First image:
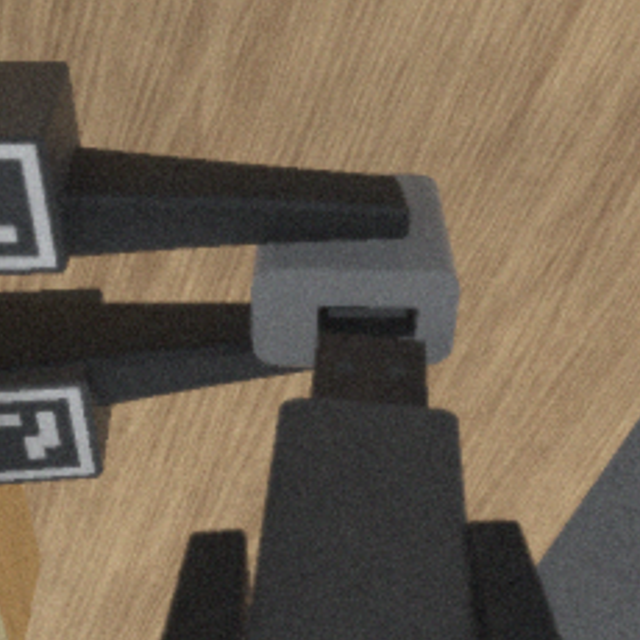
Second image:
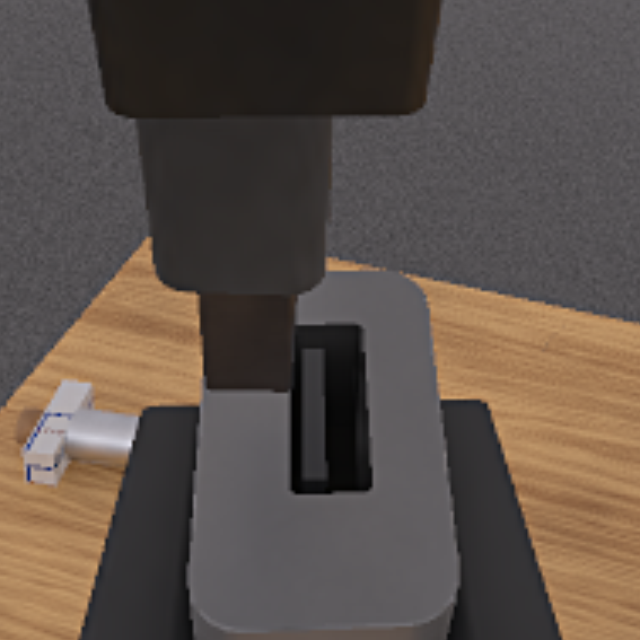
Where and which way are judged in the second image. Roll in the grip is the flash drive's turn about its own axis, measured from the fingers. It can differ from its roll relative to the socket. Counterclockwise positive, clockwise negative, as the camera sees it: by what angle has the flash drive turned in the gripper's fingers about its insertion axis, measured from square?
-4°
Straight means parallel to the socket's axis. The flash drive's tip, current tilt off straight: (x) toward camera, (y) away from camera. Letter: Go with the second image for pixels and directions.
y
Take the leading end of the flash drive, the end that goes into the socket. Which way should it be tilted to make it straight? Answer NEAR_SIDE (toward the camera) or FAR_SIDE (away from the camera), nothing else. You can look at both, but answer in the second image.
NEAR_SIDE
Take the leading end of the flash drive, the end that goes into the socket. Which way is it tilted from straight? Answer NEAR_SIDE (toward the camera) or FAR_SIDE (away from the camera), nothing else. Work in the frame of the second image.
FAR_SIDE
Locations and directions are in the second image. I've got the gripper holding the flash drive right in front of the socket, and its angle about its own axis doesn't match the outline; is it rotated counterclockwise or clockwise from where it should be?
It's rotated 3° clockwise from where it should be.
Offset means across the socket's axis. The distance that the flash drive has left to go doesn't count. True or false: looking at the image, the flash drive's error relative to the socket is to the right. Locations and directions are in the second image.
False
